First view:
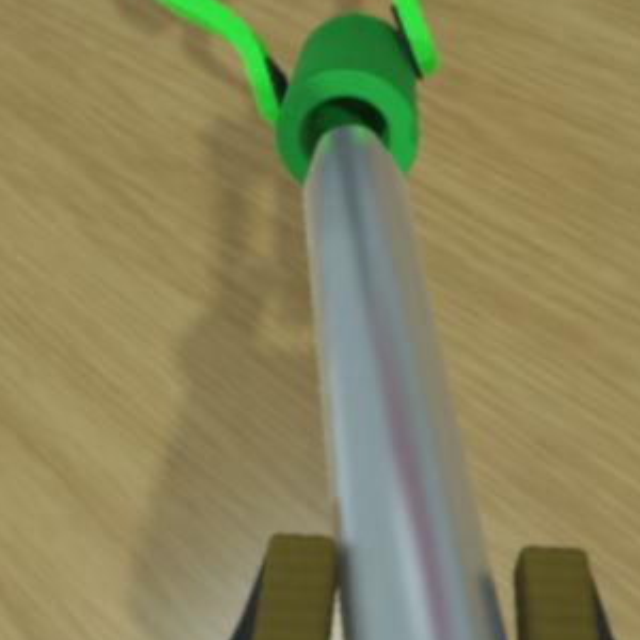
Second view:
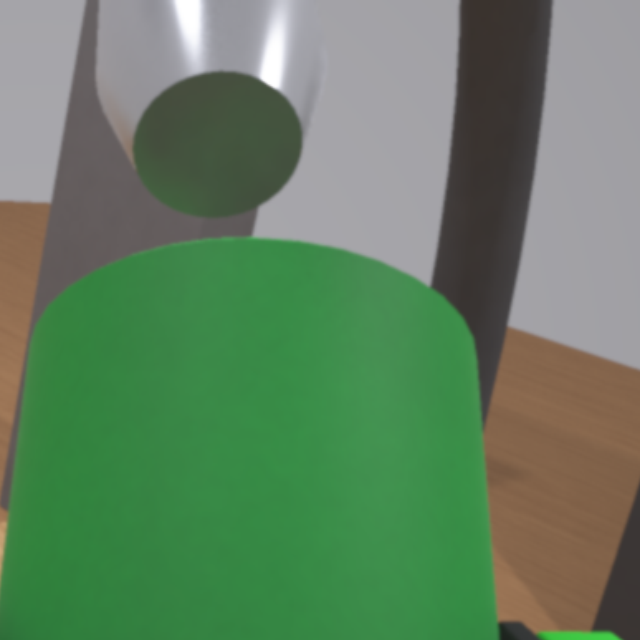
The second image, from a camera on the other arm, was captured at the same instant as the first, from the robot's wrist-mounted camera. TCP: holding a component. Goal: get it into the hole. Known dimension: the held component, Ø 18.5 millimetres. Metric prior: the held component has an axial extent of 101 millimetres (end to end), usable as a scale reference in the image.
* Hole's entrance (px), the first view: (346, 139)
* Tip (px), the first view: (348, 151)
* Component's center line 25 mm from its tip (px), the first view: (363, 247)
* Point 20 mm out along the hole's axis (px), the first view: (340, 182)
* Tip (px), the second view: (217, 147)
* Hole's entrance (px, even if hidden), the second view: (246, 367)
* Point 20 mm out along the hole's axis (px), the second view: (251, 149)
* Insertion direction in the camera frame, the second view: [-0.11, 0.86, -0.50]
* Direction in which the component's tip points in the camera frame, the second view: [-0.06, 0.67, -0.74]
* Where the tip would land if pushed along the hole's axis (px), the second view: (208, 332)
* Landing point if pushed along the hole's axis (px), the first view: (353, 118)

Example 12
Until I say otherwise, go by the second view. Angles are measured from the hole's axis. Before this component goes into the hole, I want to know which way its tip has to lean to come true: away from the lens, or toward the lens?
Away from the lens

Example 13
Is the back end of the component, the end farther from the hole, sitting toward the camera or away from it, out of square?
Away from it

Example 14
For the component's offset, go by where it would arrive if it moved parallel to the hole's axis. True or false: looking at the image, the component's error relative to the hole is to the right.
False

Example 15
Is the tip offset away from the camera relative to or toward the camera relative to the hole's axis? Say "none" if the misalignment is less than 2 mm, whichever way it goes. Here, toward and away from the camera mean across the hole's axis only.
Toward

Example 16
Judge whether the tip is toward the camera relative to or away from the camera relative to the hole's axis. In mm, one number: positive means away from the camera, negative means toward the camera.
-4.3

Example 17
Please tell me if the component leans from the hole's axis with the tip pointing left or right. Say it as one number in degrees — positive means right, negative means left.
4

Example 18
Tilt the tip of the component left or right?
Left

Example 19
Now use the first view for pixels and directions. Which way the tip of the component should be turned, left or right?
It should be turned to the right.

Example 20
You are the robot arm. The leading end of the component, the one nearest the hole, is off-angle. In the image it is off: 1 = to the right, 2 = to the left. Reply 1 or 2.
2

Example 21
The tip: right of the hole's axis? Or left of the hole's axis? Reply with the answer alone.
Right
